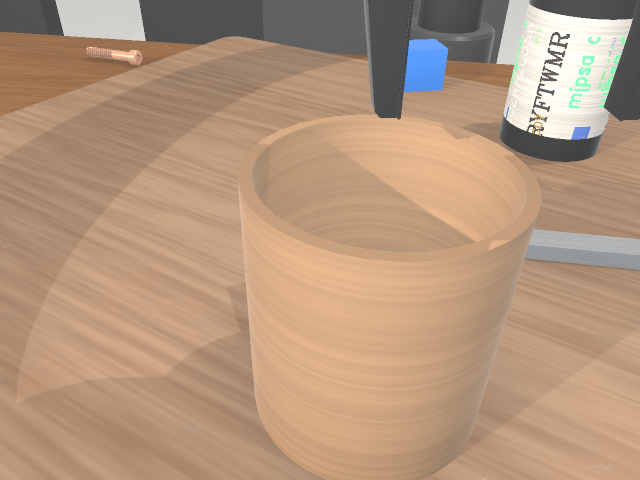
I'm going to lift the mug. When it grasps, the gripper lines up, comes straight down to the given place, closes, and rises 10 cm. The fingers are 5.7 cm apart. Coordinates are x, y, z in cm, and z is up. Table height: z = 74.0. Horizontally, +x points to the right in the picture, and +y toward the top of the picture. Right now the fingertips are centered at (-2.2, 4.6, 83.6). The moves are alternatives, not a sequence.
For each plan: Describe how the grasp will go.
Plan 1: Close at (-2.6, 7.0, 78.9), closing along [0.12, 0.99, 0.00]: It's held firmly, and lifts cleanly.
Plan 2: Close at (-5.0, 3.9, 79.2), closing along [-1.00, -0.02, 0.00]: A finger hits the mug on the way in.
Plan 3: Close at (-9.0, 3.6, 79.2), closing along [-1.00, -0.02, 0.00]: It's held firmly, and lifts cleanly.
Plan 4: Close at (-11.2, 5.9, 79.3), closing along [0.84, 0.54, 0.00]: The fingers miss it, and close on air.
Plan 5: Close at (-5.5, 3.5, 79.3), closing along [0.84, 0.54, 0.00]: A finger hits the mug on the way in.
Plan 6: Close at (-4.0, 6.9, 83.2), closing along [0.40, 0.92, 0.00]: The fingers miss it, and close on air.
